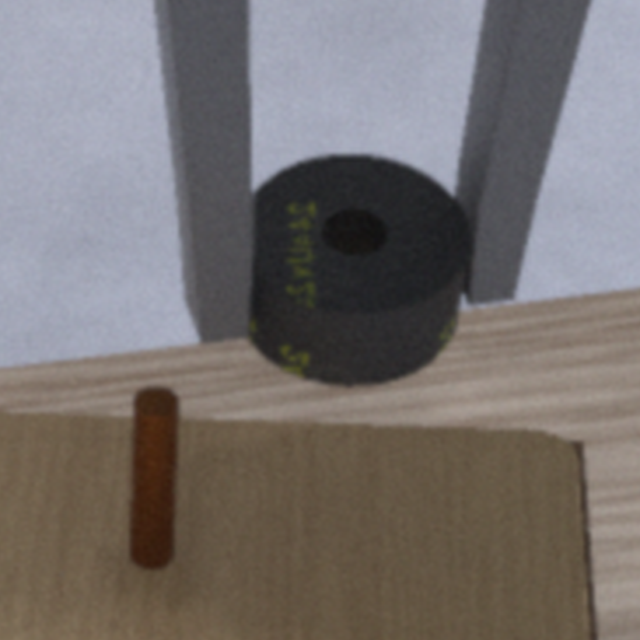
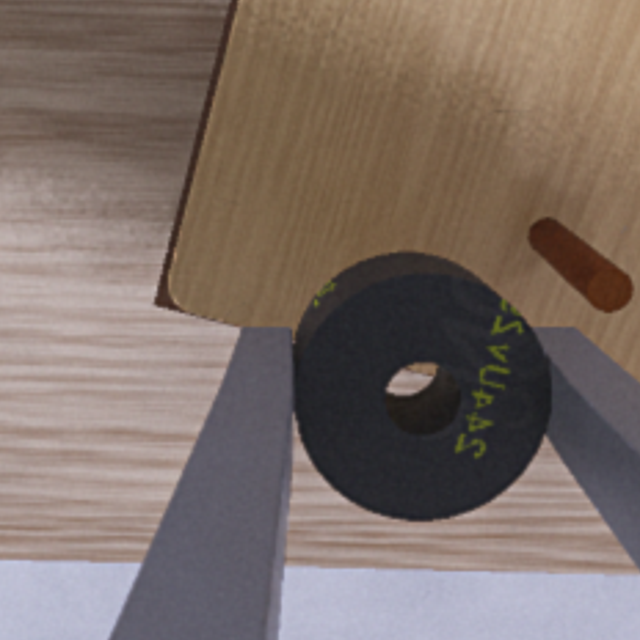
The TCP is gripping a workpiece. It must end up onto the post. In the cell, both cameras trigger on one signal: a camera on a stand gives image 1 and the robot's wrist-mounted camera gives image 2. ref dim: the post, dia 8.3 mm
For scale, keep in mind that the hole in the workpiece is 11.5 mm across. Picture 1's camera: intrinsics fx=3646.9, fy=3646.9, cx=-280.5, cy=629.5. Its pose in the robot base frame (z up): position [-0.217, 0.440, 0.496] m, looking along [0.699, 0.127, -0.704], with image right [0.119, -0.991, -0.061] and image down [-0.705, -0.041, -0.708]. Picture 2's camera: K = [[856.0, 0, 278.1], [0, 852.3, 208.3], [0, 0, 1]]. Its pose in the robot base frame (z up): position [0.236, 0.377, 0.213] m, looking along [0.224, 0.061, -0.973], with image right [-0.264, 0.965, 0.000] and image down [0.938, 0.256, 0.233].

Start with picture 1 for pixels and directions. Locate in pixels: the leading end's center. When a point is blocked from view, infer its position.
[346, 306]
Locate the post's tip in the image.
[156, 401]
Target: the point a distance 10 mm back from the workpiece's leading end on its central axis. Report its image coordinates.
[351, 267]
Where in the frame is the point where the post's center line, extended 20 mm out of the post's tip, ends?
[159, 313]
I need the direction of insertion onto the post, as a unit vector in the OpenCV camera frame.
[0.06, 0.71, 0.70]
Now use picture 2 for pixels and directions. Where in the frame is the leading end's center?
[404, 362]
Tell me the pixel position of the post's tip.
[610, 290]
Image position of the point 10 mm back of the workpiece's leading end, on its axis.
[413, 381]
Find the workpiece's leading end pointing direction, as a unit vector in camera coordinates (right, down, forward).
[-0.01, -0.12, 0.99]
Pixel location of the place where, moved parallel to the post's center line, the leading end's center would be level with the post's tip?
[399, 349]
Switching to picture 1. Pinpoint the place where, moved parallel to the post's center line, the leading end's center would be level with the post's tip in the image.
[344, 331]
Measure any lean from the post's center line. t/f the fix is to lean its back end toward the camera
false
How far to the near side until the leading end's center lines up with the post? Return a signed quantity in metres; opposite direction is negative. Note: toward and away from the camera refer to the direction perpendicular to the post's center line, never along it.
0.0212
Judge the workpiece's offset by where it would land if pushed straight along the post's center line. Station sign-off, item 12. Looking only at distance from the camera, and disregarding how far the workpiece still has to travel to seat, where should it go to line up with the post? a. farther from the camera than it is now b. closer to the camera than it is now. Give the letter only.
b
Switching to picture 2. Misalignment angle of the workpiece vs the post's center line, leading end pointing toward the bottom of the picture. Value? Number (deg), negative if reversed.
6
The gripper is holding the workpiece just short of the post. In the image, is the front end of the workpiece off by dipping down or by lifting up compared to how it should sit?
down
